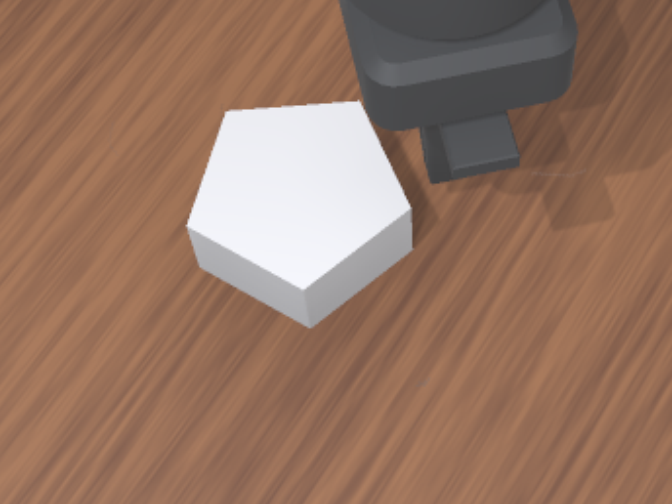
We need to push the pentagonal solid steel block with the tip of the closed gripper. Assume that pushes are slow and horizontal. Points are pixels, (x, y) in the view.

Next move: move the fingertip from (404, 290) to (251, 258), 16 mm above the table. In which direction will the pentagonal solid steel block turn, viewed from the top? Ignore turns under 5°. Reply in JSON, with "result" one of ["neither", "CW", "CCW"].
{"result": "CW"}
